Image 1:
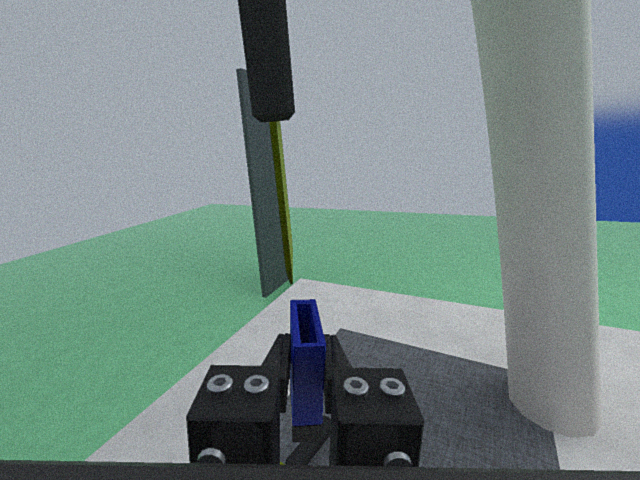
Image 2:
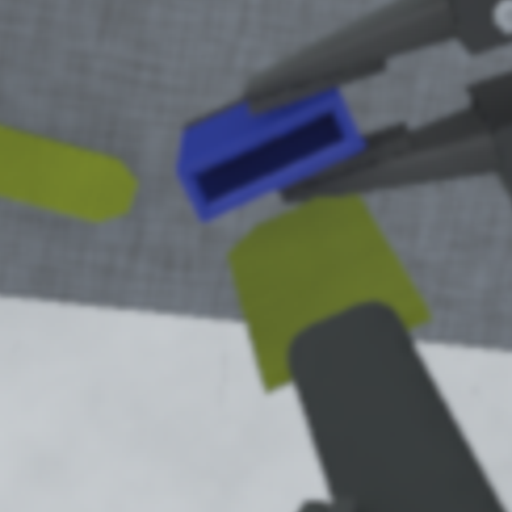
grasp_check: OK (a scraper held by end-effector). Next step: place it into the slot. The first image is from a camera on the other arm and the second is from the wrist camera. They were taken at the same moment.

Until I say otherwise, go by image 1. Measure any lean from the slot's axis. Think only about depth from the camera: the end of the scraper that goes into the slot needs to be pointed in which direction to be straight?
Toward the camera
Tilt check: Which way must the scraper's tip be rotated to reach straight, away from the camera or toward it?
The tip must be rotated 4° toward the camera.
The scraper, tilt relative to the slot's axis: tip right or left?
Right
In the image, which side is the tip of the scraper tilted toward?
Right
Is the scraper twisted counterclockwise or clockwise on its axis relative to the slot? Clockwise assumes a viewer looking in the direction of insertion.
Clockwise
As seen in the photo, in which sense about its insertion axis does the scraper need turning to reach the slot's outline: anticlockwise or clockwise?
anticlockwise
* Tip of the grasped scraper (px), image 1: (291, 276)
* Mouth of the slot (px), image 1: (306, 319)
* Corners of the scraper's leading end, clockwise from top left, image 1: (290, 269), (293, 269), (292, 284), (290, 284)
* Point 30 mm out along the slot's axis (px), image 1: (308, 241)
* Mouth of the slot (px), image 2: (271, 158)
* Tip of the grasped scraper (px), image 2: (288, 212)
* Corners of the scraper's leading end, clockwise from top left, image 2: (256, 223), (318, 196), (321, 202), (258, 229)
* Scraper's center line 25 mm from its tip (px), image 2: (313, 271)
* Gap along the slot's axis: 1.71 cm
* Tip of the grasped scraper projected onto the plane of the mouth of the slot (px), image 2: (284, 187)
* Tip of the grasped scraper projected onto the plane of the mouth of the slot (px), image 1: (291, 320)
